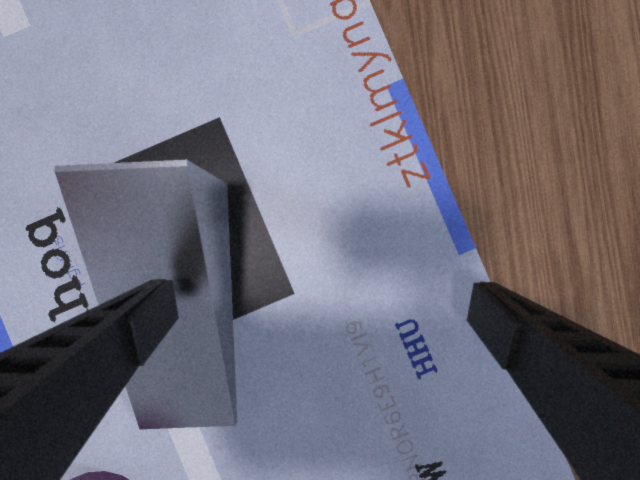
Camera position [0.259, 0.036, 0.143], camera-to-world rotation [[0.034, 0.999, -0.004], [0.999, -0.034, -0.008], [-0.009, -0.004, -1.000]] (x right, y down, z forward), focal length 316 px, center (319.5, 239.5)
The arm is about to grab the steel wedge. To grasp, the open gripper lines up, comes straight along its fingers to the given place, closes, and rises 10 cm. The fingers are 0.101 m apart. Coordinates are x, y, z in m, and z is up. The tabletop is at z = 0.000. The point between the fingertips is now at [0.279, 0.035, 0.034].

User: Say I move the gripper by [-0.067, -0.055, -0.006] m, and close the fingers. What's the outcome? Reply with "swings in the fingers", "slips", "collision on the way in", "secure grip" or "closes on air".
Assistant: closes on air

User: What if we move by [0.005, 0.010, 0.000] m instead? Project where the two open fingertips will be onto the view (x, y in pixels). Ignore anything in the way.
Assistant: [204, 312] and [498, 315]

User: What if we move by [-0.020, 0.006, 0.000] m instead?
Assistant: [191, 241] and [484, 243]
